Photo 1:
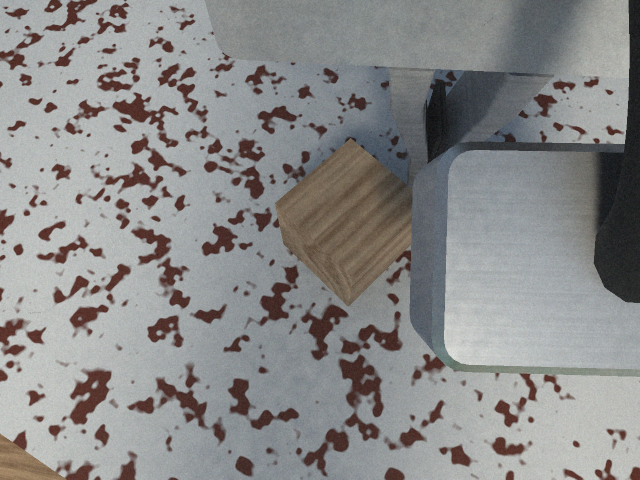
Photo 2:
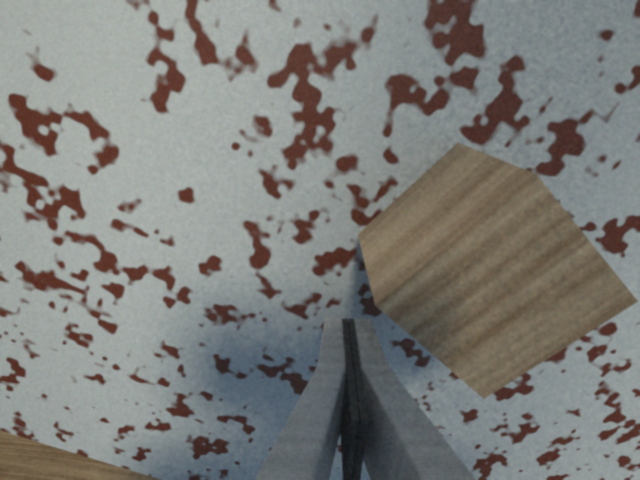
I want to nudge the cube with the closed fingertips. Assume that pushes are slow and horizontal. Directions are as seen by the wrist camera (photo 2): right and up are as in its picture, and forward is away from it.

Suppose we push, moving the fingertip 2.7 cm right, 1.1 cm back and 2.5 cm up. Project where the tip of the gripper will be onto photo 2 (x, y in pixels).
(448, 268)

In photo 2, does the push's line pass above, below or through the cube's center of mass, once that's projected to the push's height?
Through it

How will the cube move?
It slides along with almost no turn.
